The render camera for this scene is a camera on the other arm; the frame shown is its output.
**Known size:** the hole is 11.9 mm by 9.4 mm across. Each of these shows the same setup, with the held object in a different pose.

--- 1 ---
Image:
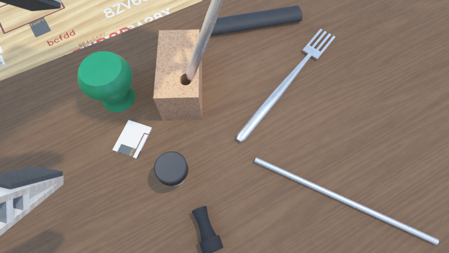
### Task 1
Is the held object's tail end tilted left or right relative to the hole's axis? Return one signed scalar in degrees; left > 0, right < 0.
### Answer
-20

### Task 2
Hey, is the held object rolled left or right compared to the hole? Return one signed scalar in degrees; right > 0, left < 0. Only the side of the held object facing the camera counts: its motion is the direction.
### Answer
+10

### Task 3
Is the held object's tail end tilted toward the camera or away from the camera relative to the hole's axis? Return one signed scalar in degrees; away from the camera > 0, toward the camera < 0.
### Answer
+4

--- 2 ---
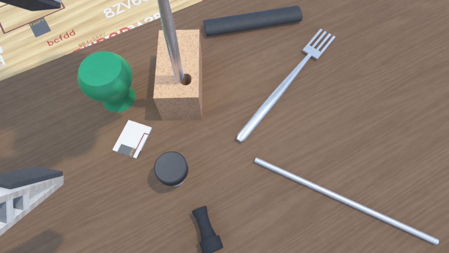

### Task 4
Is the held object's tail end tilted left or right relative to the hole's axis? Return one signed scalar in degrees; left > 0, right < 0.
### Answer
-1

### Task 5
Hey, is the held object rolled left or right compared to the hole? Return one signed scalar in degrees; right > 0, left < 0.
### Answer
-25

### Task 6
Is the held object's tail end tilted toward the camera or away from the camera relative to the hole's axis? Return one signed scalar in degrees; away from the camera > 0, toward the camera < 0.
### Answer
-2

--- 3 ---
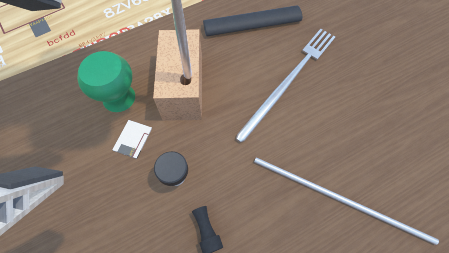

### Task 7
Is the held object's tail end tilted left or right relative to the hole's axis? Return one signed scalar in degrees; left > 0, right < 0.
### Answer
-1

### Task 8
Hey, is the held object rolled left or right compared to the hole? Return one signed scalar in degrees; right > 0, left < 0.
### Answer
+2

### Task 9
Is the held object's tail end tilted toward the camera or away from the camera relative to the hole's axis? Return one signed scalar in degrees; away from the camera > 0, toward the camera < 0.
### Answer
0

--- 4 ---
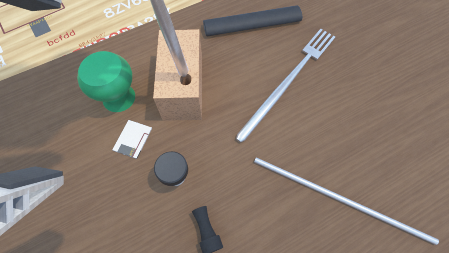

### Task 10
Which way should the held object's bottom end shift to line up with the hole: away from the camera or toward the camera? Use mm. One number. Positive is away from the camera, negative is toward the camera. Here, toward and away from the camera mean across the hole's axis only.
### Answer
-2

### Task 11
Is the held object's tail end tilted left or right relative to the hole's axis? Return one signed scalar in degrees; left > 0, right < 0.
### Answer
+5

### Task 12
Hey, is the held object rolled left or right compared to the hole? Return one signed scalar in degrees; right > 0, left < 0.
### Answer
-39

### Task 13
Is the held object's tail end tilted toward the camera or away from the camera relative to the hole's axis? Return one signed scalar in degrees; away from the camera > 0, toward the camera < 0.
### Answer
0
